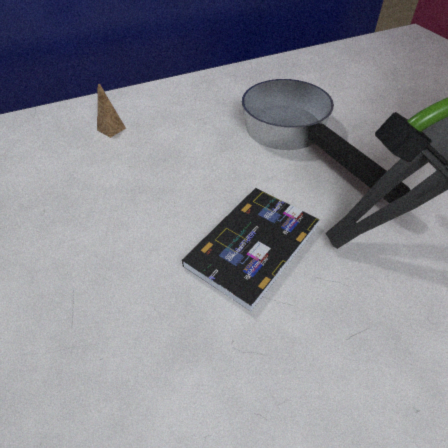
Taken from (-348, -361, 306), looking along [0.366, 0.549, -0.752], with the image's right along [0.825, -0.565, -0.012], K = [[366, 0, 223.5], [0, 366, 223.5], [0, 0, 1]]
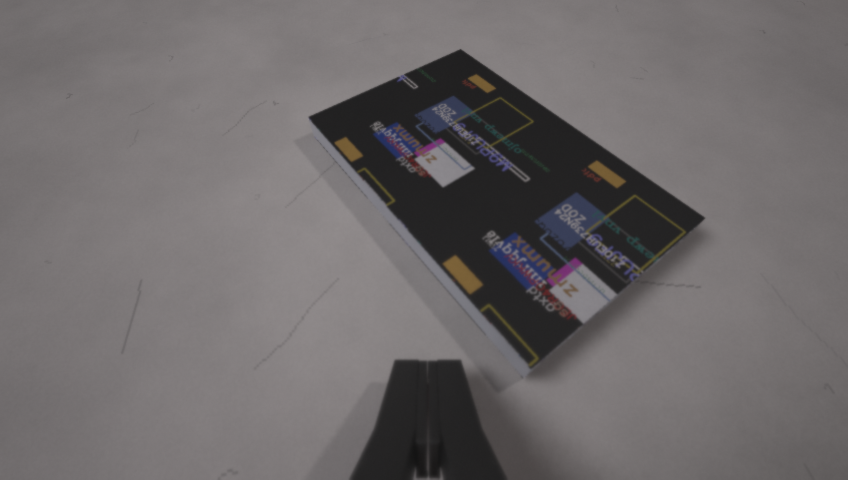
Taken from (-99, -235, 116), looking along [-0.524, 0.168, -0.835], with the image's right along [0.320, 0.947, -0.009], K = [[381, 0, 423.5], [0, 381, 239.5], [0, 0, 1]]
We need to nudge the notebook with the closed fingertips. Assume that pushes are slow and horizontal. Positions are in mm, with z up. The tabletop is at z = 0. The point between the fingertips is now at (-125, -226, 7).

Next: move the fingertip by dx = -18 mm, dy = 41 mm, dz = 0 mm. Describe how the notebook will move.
It slides, and turns counterclockwise by about 15° (seen from above).

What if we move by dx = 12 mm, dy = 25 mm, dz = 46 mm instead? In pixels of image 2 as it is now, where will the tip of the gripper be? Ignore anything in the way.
(588, 327)

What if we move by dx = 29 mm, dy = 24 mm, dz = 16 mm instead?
(577, 447)

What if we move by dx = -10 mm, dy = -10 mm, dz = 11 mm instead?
(379, 338)

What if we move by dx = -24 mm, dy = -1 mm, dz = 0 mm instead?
(400, 298)
